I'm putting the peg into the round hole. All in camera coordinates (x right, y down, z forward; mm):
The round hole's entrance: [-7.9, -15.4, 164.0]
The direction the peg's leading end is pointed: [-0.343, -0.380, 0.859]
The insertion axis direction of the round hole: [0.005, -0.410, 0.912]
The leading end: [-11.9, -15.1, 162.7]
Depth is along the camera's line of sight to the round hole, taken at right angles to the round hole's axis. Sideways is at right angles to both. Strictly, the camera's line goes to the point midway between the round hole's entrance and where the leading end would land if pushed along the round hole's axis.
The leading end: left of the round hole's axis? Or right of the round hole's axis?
left
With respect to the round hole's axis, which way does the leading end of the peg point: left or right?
left
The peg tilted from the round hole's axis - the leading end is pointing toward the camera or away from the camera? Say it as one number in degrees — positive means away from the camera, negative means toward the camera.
5
